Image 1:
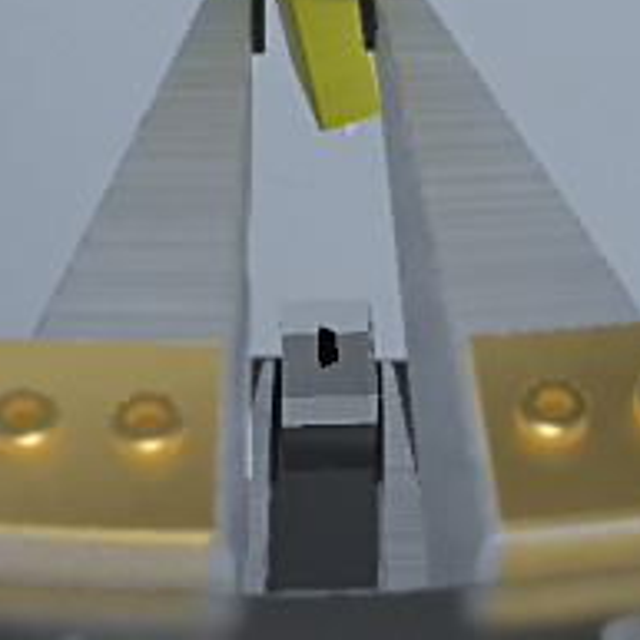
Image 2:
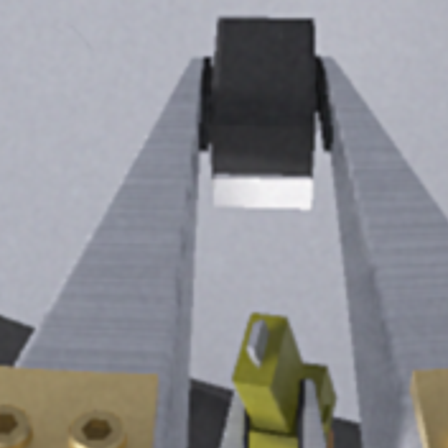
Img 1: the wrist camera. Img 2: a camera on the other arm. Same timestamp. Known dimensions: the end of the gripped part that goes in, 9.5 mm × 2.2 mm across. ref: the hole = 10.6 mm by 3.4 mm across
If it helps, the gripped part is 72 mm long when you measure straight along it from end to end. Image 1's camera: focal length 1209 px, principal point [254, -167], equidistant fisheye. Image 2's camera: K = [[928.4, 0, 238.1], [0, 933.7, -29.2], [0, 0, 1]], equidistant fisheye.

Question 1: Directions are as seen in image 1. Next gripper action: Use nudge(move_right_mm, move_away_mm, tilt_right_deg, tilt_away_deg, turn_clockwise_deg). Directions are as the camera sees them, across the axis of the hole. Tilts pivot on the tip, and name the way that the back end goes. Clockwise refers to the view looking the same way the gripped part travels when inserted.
nudge(-2.0, 8.0, 11, 3, 12)
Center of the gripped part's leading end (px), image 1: [344, 121]
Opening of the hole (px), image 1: [327, 346]
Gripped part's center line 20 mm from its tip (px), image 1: [319, 13]
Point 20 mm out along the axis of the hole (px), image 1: [329, 271]
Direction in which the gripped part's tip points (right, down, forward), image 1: [0.21, 0.88, 0.43]
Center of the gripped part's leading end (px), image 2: [254, 334]
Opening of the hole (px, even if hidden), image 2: [263, 152]
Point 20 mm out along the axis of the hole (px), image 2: [263, 212]
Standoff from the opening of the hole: 60 mm
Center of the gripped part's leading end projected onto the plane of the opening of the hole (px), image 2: [253, 187]
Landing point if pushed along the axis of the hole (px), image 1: [338, 379]
